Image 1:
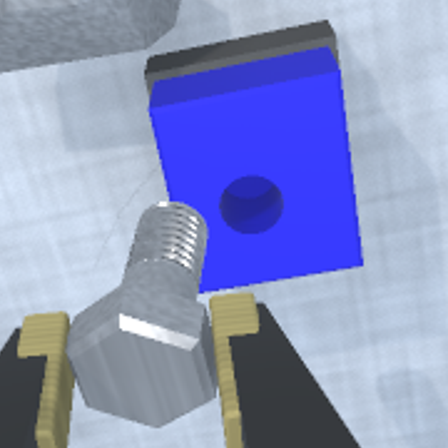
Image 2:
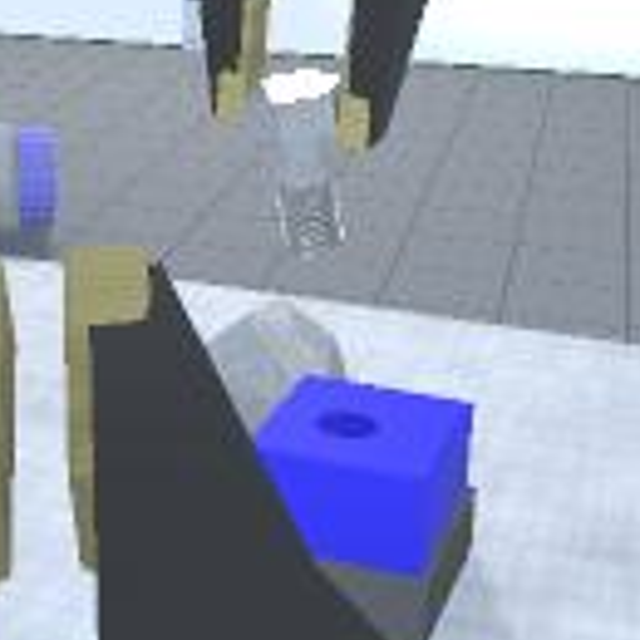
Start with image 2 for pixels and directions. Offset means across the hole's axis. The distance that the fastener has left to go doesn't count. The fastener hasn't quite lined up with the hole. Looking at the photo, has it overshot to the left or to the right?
It has overshot to the left.
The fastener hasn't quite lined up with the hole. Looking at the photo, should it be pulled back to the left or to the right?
It should be pulled back to the right.
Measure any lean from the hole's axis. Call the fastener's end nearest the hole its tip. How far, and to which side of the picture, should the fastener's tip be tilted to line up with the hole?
9.4° to the left
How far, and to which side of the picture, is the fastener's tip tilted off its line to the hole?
9.4° to the right
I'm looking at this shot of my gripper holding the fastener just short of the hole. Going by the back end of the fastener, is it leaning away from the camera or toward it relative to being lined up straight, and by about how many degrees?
Toward the camera, 6.7°
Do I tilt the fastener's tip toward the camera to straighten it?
Yes.
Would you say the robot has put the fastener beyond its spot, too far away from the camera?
Yes
